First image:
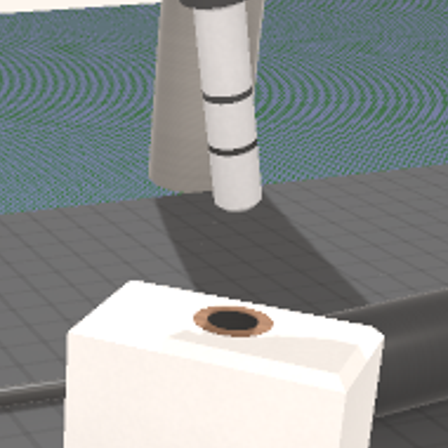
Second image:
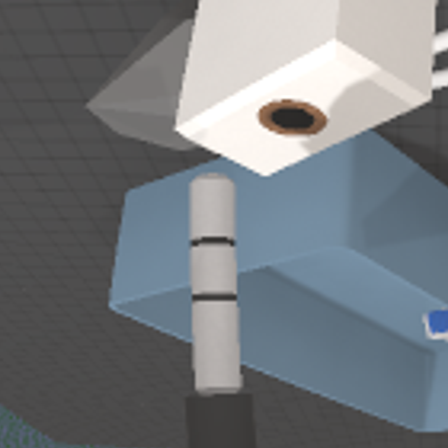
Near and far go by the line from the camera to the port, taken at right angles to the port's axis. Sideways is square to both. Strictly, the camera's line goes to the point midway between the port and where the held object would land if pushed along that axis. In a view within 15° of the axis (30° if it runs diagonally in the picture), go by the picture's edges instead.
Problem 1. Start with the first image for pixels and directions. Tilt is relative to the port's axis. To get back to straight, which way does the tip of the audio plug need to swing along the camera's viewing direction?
Toward the camera
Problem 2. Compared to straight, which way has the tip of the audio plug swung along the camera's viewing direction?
Away from the camera
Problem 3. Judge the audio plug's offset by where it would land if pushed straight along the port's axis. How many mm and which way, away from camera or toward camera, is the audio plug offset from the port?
11 mm away from the camera.
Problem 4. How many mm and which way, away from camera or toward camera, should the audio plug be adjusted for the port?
11 mm toward the camera.
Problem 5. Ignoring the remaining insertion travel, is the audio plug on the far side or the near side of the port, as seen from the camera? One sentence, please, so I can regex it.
It is on the far side.
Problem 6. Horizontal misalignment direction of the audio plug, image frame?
left
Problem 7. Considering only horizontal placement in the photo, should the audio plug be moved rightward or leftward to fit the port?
It should be moved rightward.
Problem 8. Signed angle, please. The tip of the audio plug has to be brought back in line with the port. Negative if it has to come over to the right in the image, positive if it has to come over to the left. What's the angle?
9°
